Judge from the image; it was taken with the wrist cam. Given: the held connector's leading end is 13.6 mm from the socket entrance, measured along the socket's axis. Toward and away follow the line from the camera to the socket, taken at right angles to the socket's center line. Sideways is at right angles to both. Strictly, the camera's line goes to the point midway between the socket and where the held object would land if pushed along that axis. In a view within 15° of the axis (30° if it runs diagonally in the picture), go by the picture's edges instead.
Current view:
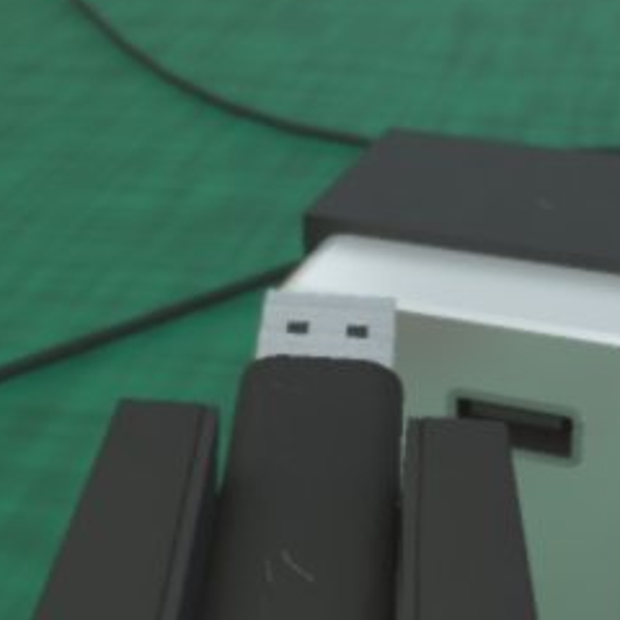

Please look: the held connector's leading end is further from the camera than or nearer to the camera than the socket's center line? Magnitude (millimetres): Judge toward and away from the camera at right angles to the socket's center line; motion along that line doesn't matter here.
9 mm nearer
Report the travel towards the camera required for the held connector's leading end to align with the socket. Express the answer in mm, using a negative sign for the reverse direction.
-9
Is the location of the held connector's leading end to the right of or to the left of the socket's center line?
Left
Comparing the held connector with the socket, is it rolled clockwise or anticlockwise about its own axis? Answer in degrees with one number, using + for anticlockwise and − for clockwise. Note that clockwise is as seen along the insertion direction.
-6
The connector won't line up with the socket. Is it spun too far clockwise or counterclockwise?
It's spun 6° too far clockwise.
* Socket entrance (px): (513, 427)
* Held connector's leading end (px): (330, 311)
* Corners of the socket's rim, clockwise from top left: (455, 395), (573, 417), (572, 459), (455, 437)
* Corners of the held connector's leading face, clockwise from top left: (266, 287), (396, 296), (393, 335), (265, 327)
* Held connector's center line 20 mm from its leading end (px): (314, 459)
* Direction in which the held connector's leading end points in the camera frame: [0.00, -0.47, 0.88]
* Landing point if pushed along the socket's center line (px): (382, 249)
